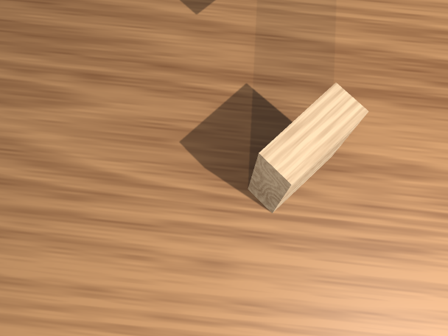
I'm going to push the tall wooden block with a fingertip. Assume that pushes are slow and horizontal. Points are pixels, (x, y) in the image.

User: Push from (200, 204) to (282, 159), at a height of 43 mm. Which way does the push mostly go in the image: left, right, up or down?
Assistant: right

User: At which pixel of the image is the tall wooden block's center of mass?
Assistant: (300, 155)

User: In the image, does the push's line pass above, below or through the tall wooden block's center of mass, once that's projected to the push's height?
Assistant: Through it

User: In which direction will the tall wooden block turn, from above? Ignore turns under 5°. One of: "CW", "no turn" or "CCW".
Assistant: no turn
